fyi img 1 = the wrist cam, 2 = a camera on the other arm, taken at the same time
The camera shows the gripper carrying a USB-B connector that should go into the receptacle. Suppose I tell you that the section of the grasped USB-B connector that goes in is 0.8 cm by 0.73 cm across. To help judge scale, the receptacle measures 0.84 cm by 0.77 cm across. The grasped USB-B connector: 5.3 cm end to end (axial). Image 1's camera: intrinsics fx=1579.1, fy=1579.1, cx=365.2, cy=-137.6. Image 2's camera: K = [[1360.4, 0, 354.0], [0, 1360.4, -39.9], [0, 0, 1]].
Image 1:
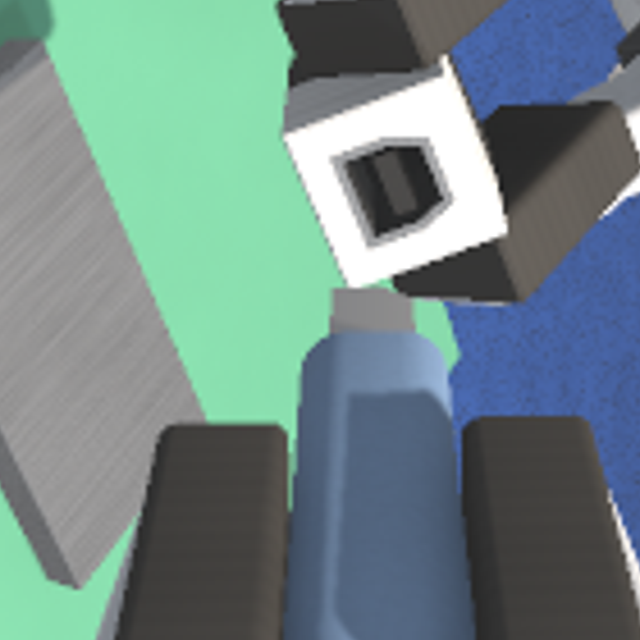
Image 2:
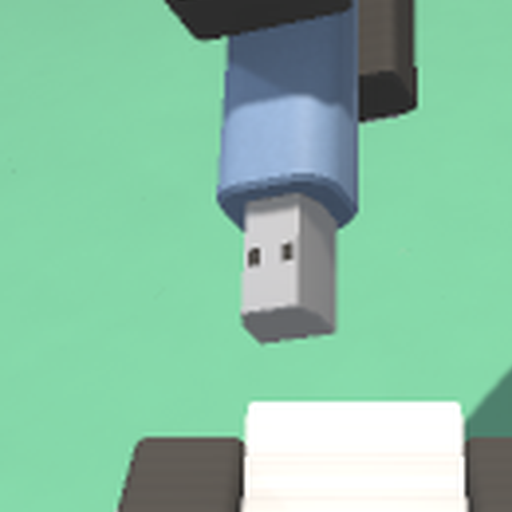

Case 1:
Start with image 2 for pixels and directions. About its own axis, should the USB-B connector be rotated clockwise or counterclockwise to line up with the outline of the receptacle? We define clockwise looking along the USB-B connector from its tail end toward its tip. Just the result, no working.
counterclockwise
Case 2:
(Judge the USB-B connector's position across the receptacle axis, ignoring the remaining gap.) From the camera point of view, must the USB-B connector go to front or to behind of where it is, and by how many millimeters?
To front, 5 mm
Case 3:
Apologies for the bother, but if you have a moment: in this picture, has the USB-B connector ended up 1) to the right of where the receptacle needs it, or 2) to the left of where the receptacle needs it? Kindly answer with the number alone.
2
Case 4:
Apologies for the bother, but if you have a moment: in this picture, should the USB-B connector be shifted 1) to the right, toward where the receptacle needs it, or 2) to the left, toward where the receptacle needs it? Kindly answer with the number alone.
1
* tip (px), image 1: [372, 326]
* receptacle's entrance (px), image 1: [395, 186]
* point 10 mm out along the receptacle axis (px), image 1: [398, 232]
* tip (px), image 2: [283, 326]
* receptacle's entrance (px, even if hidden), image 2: [354, 434]
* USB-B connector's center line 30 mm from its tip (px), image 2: [292, 61]
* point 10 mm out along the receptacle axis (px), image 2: [354, 324]
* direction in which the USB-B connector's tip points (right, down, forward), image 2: [0.00, 0.79, -0.61]
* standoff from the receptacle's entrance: 12 mm
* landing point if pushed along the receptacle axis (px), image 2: [279, 453]
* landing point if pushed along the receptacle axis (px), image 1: [371, 264]
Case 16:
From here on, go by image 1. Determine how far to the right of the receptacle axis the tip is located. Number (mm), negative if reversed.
-3
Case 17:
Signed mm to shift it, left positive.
-3 mm
